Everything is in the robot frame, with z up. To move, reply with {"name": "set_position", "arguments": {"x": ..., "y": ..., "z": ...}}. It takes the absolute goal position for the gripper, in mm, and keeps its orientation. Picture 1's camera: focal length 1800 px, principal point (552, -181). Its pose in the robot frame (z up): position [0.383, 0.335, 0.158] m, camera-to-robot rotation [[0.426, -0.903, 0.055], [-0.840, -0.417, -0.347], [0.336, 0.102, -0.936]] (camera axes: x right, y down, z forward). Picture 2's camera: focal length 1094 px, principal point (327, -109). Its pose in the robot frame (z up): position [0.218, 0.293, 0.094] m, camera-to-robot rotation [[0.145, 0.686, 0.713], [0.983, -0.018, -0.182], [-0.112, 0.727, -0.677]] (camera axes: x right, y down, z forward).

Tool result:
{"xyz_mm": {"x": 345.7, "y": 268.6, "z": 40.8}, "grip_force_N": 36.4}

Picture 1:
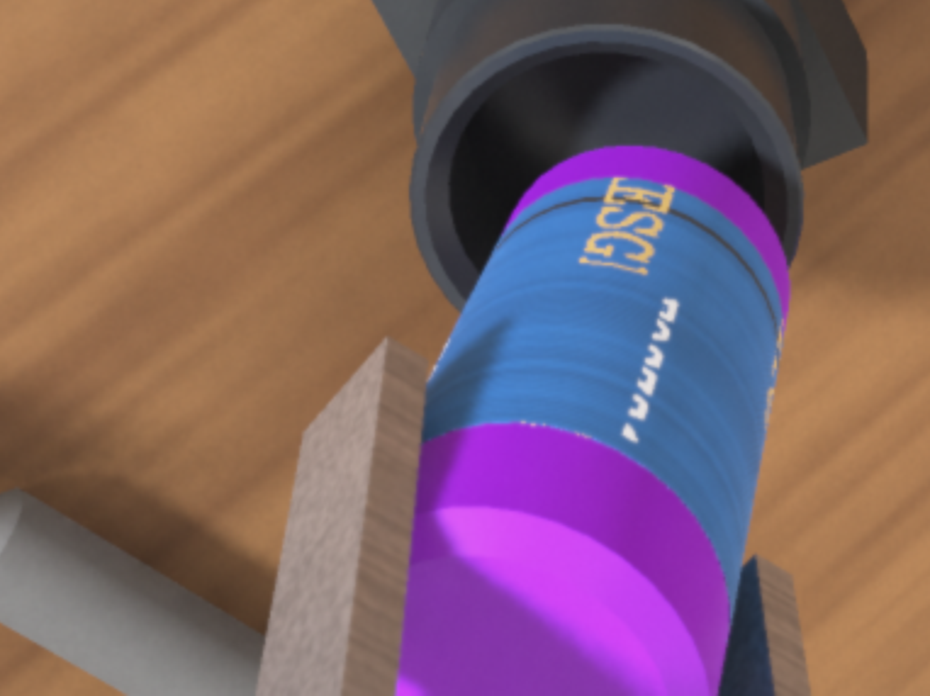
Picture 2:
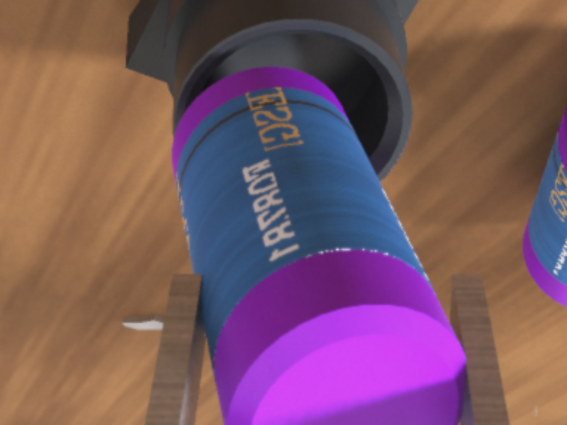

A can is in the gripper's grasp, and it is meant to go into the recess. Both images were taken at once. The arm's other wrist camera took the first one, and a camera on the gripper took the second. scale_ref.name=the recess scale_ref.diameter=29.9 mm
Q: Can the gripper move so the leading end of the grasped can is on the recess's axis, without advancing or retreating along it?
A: {"name": "set_position", "arguments": {"x": 347.3, "y": 273.8, "z": 40.0}}
